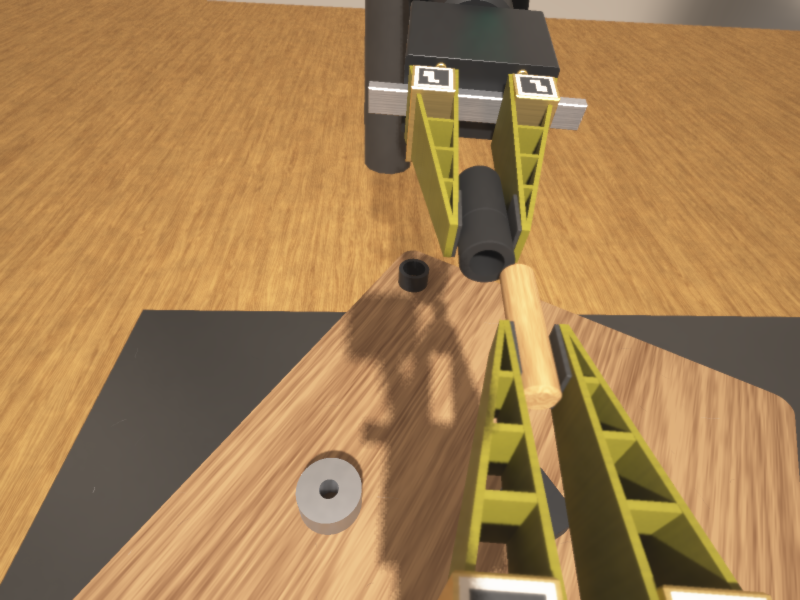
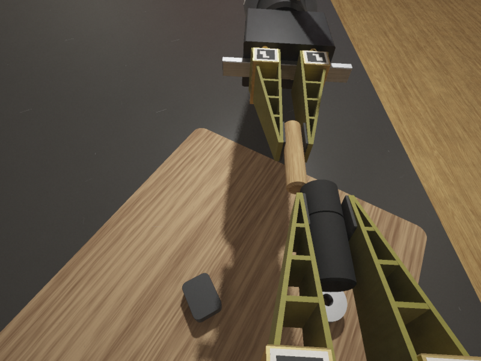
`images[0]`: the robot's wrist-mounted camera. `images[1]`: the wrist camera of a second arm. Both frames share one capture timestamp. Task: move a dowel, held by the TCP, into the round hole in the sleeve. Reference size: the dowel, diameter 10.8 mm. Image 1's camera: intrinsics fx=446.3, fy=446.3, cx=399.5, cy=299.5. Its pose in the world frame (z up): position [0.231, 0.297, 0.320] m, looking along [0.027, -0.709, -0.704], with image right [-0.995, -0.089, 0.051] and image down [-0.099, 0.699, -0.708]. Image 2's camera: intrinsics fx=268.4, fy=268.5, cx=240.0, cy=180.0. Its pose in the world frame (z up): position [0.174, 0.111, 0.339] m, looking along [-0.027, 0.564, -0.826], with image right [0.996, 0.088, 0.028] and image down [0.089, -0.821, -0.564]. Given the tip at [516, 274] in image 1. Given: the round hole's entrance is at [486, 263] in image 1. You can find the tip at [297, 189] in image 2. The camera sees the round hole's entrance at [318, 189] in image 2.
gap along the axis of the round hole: 1.1 mm
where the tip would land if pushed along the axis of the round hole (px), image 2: [297, 191]
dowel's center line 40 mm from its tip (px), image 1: [535, 379]
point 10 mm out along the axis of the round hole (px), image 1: [489, 285]
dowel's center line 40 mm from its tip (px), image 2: [292, 133]
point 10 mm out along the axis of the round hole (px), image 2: [316, 173]
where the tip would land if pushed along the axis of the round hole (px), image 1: [515, 271]
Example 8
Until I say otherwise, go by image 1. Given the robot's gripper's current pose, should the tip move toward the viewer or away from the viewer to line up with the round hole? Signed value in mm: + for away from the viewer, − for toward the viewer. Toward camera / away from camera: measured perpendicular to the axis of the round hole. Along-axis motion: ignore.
-5.7
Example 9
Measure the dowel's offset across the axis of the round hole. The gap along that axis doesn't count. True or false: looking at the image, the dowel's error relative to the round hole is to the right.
True
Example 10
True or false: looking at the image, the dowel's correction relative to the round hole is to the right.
False
